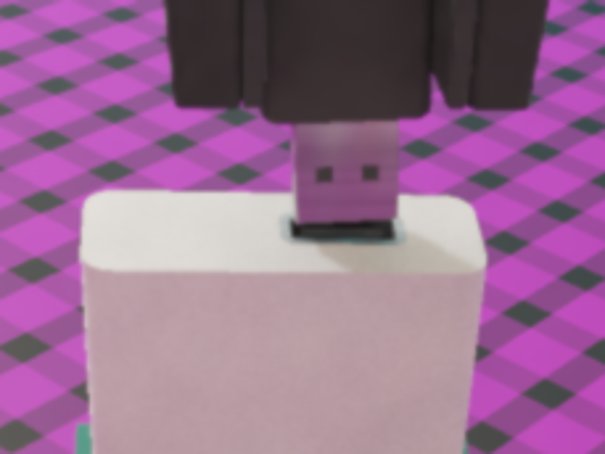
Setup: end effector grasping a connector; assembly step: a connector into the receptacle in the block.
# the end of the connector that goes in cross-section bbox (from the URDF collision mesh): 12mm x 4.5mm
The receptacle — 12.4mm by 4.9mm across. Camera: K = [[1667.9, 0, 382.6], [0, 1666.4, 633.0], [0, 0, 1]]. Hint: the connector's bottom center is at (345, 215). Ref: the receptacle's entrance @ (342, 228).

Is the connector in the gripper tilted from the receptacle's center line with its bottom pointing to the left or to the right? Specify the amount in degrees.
4 degrees right
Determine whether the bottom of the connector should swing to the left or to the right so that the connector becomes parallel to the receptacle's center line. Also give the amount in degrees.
4 degrees left
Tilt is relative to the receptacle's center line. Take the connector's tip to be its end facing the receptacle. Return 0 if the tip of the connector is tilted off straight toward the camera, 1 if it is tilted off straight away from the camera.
0
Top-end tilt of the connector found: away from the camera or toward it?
The top end is tilted 9° away from the camera.
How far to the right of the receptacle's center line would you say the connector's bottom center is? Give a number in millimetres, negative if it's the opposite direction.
0.2
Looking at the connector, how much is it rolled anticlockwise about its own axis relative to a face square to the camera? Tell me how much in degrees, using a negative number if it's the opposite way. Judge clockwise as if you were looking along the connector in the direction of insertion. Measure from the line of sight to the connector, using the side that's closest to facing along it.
7
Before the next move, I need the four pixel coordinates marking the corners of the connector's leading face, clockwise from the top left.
(291, 211), (393, 206), (399, 220), (295, 224)
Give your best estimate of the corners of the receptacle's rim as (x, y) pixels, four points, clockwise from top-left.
(288, 217), (393, 219), (397, 240), (290, 238)
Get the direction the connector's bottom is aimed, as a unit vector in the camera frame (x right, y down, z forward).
[0.00, 0.83, 0.56]
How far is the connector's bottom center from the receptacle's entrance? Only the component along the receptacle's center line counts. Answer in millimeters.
1.7 mm
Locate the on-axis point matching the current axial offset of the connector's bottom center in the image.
(343, 215)
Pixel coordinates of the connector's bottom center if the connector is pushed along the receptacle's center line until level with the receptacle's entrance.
(344, 228)
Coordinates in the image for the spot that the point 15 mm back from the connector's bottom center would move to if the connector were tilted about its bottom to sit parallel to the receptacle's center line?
(352, 92)
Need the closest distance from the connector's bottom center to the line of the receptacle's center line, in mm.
0.2
